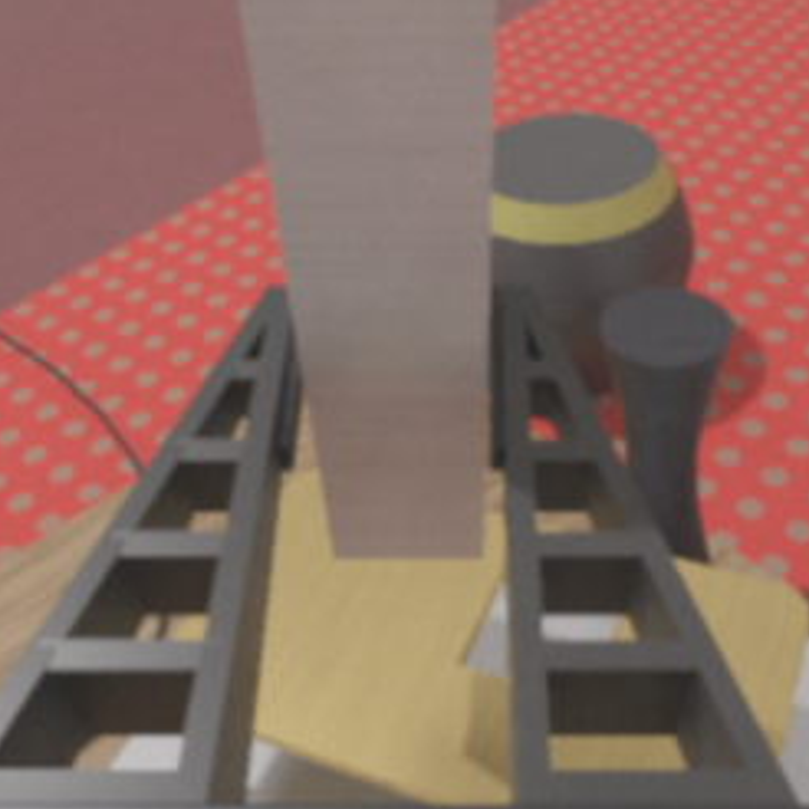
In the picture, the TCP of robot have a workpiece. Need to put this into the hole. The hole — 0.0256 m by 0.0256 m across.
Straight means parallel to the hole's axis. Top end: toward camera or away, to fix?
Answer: away
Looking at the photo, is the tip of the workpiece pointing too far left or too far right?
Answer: It's pointing too far left.
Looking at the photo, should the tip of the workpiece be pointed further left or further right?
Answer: It should be pointed further right.
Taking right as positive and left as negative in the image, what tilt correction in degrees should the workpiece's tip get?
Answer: 4°
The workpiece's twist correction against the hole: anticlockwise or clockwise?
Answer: The twist correction is clockwise.
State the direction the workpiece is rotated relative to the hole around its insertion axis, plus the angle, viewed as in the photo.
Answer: counterclockwise, 23°
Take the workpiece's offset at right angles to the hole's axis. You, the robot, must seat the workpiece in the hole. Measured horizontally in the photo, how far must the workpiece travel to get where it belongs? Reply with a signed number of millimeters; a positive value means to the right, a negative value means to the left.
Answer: +22 mm
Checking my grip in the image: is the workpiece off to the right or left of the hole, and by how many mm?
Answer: Left, 22 mm
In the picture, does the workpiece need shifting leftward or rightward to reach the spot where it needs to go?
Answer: It needs shifting rightward.
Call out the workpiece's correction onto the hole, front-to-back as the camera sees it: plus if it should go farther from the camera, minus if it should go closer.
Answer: +3 mm
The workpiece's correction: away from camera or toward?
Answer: Away from the camera.
